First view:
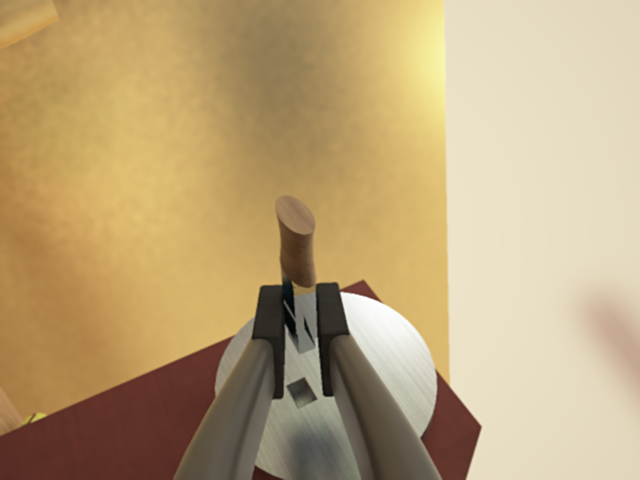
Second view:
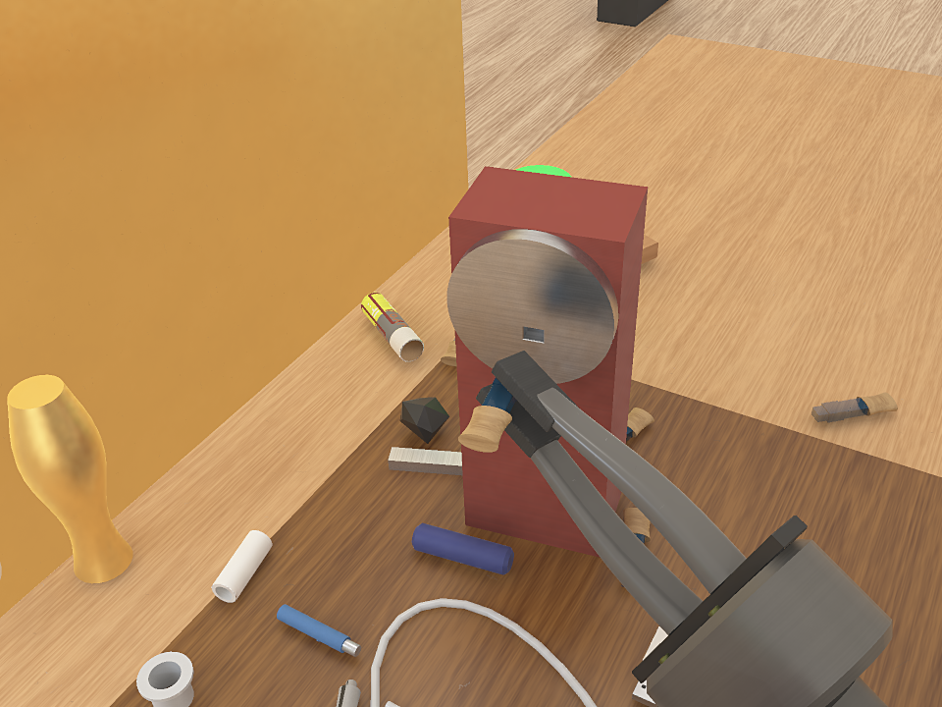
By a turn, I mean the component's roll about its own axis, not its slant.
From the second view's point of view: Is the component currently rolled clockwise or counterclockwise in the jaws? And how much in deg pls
Counterclockwise, 23°
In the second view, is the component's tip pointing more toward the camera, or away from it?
Away
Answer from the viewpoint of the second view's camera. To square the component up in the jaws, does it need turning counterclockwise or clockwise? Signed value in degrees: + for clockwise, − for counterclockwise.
23
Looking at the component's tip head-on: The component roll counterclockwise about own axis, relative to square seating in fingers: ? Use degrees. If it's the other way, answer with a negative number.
-23
